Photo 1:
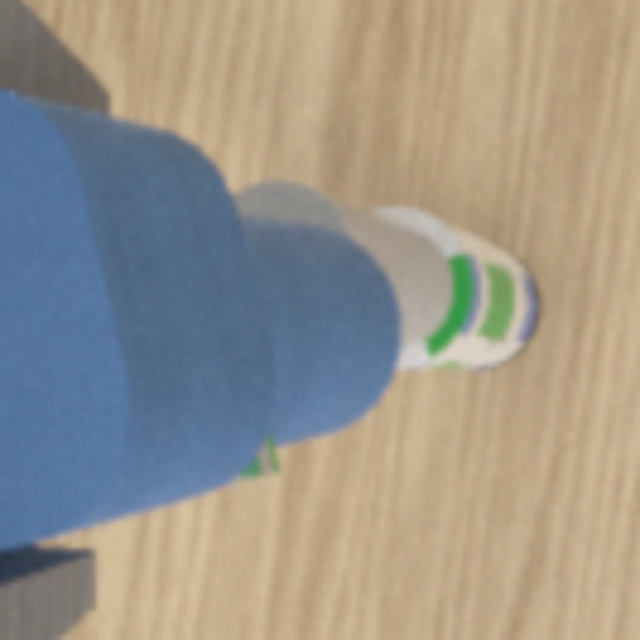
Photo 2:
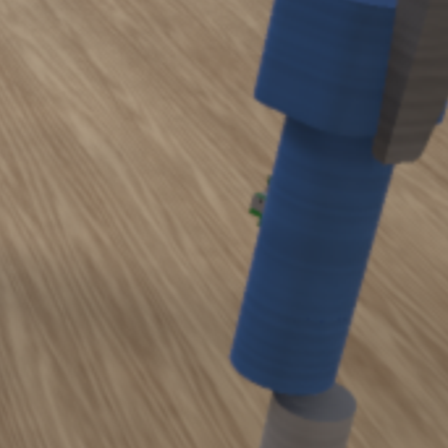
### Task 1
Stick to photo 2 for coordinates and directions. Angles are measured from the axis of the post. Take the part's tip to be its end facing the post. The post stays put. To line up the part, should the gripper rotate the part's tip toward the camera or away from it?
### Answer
Rotate the tip 4° away from the camera.

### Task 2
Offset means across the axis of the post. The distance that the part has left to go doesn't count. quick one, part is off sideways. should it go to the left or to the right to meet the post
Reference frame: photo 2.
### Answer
to the right

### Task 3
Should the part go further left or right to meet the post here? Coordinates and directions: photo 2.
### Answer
right

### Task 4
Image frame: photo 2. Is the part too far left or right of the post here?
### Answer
left

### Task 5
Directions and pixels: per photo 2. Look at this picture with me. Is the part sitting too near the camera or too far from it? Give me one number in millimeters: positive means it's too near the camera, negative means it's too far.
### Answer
-3.5 mm

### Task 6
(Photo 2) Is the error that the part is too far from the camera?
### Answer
Yes
